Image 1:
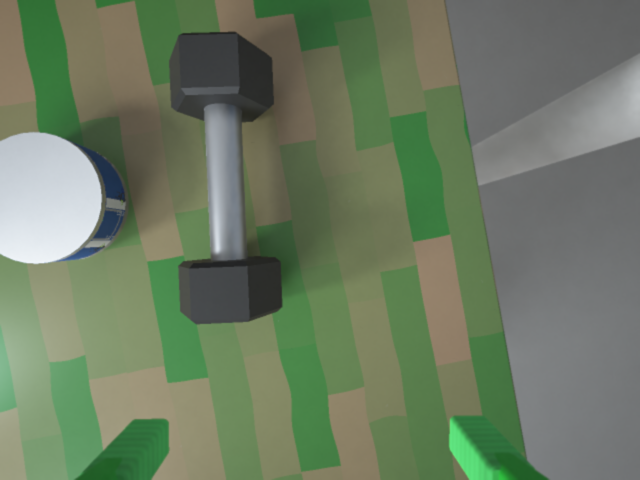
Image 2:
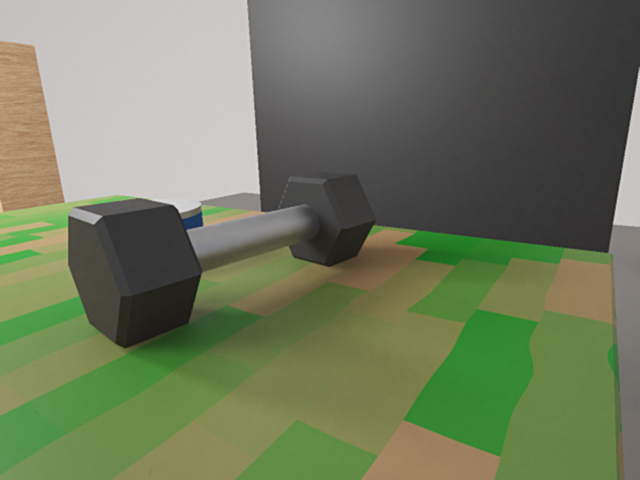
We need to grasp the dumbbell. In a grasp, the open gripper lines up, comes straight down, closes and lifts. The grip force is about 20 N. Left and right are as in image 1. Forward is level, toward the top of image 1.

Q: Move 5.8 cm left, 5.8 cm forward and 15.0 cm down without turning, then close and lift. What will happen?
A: It swings in the fingers, since they grip too far from its center of mass.

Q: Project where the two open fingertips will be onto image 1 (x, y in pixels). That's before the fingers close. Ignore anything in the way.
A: (170, 228) and (280, 228)

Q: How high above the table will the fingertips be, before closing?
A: 2.8 cm
